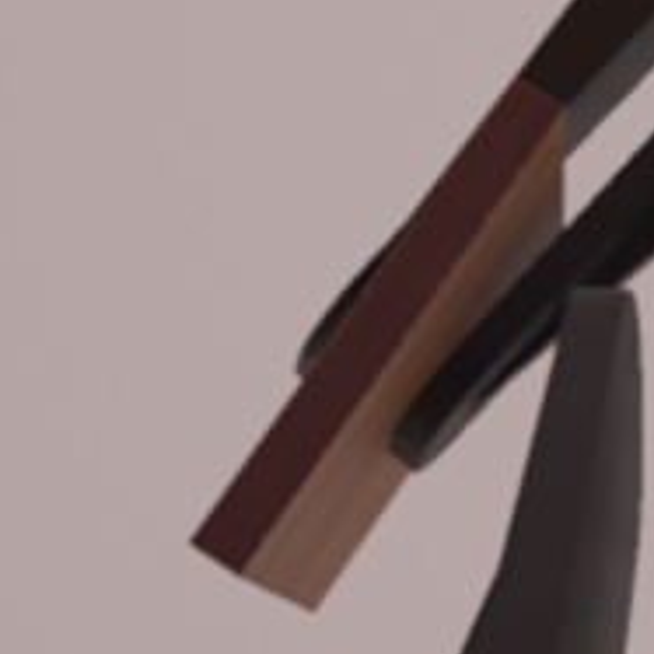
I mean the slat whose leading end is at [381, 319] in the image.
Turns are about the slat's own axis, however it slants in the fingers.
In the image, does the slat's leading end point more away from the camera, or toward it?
Toward
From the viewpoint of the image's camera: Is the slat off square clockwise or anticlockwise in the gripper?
Anticlockwise
